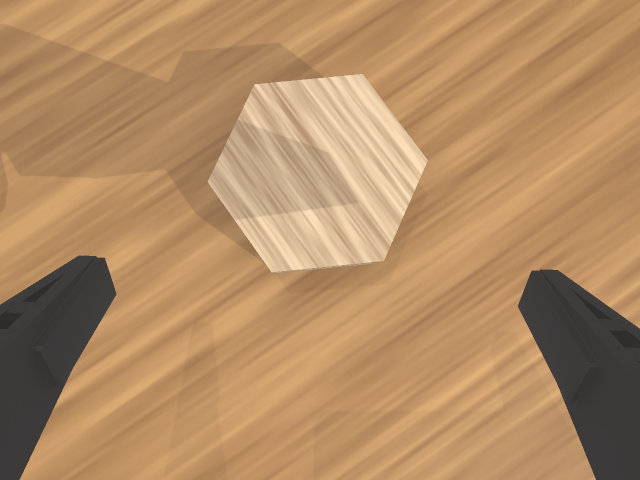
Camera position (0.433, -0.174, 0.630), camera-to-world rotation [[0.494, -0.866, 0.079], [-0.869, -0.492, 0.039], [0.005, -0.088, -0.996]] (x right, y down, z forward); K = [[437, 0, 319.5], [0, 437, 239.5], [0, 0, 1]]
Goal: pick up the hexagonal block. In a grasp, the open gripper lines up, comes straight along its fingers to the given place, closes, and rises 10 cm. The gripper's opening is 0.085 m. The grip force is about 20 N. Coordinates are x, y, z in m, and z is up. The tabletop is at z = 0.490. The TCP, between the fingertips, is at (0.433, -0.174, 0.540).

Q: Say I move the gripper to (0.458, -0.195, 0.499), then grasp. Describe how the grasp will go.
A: A finger hits the hexagonal block on the way in.

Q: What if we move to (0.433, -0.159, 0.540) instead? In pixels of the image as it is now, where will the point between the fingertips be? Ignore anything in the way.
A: (256, 246)

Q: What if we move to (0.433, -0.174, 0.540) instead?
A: (316, 280)

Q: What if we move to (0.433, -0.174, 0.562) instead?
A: (319, 282)

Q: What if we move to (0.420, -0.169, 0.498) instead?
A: (283, 308)

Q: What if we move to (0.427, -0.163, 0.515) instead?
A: (273, 278)
